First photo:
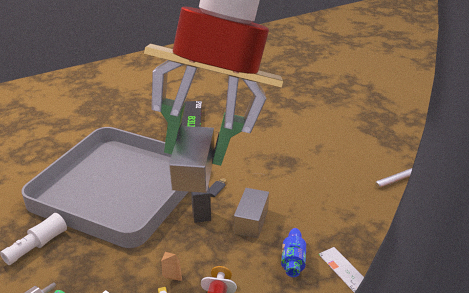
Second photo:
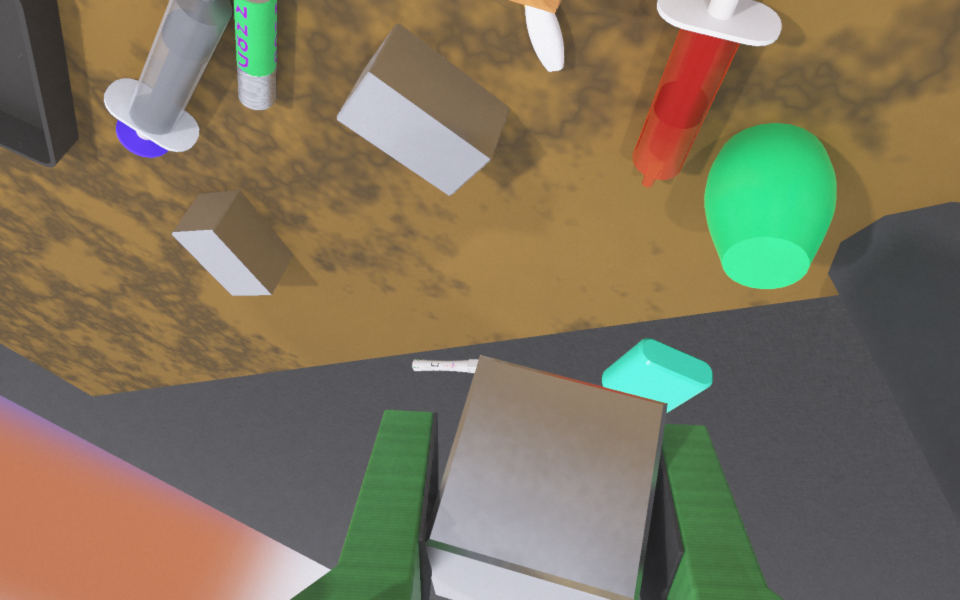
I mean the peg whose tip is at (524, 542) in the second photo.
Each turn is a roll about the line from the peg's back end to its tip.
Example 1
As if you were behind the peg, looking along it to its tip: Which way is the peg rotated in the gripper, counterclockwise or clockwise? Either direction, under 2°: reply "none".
Clockwise
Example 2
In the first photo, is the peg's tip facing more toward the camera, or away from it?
Toward
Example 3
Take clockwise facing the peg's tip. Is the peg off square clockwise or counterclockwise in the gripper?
Counterclockwise
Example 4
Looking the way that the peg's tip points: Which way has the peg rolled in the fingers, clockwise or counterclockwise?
Clockwise
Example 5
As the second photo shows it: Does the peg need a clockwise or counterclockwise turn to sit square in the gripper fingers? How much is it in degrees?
Counterclockwise, 13°
